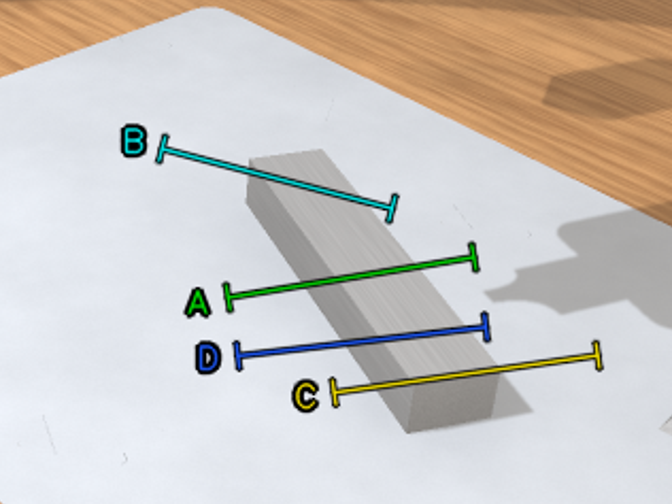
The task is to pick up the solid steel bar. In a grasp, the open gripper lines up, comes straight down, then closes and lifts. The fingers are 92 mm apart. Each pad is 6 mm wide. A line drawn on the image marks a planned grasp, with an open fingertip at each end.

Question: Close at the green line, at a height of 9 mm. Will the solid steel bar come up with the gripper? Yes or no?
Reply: Yes
